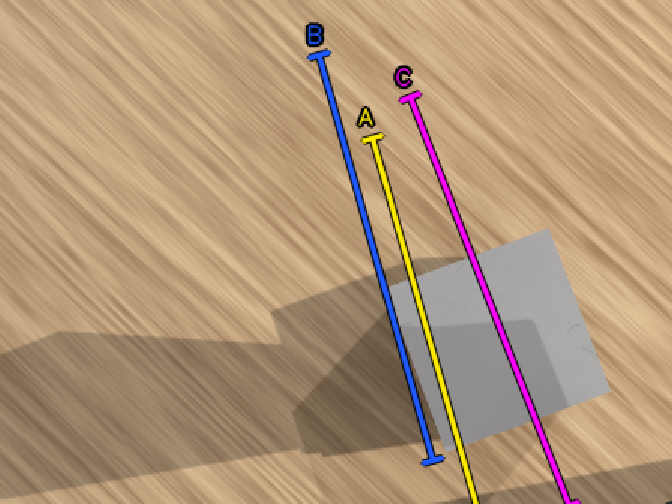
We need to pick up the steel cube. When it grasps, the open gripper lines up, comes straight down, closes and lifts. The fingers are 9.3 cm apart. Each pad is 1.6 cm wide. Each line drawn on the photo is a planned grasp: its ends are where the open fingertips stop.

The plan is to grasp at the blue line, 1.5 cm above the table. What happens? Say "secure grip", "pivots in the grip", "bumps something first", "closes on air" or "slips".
slips
